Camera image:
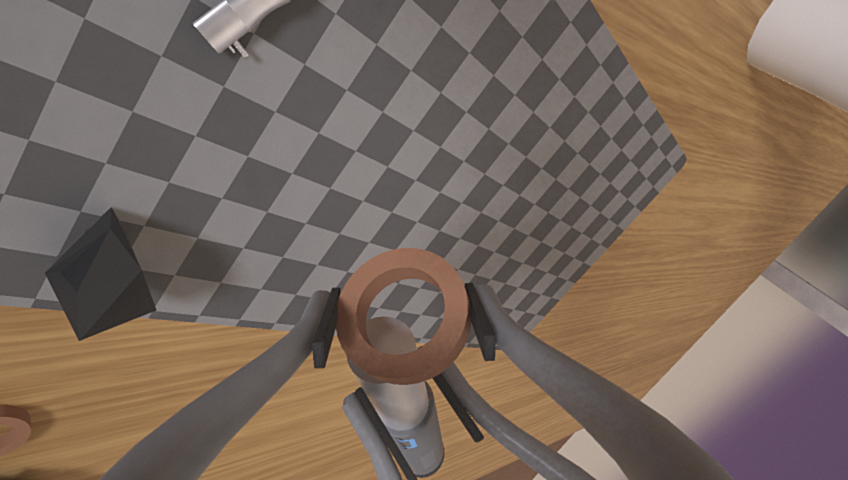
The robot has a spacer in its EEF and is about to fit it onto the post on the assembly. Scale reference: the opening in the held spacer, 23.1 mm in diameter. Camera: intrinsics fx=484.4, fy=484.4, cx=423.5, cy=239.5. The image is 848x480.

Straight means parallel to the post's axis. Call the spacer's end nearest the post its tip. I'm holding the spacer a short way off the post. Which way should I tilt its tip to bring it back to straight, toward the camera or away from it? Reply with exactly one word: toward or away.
toward
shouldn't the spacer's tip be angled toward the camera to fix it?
yes
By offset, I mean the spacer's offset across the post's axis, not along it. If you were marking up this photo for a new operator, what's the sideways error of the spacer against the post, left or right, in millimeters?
Right, 9.3 mm
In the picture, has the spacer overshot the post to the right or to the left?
It has overshot to the right.
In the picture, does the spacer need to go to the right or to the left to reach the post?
It needs to go to the left.
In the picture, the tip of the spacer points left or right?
right
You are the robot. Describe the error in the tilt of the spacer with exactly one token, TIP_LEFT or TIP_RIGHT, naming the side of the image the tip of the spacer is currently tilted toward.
TIP_RIGHT
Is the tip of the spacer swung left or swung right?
It's swung right.
